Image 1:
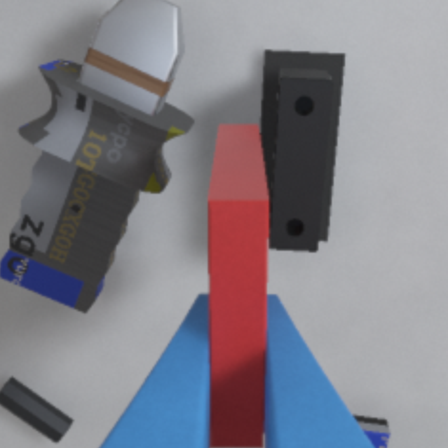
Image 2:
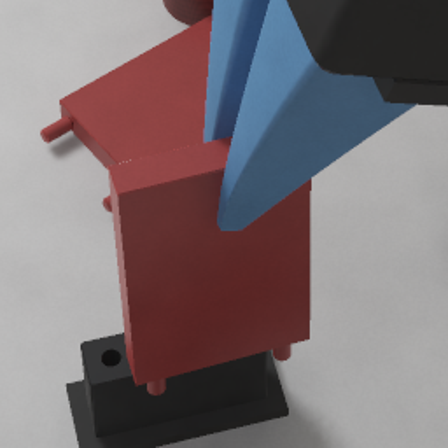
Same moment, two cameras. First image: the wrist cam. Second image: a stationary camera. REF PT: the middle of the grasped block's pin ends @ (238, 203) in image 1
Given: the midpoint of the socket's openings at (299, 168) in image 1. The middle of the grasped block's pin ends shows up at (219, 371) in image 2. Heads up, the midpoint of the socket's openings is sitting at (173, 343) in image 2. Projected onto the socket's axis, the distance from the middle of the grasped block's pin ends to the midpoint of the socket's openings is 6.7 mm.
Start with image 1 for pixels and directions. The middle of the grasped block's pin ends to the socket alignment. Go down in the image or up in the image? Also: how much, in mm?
up, 7.6 mm

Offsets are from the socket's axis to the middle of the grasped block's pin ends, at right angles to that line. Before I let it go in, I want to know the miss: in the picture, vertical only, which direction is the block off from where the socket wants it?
Down

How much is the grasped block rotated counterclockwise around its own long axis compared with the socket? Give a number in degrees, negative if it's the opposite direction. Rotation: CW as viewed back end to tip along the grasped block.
2.3

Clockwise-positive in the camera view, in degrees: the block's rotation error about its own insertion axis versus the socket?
-2.3°
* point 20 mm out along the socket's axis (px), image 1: (301, 187)
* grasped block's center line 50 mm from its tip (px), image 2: (213, 240)
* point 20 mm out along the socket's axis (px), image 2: (171, 297)
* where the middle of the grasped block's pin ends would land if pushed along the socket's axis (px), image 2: (220, 386)
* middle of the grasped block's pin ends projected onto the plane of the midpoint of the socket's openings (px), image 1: (239, 196)
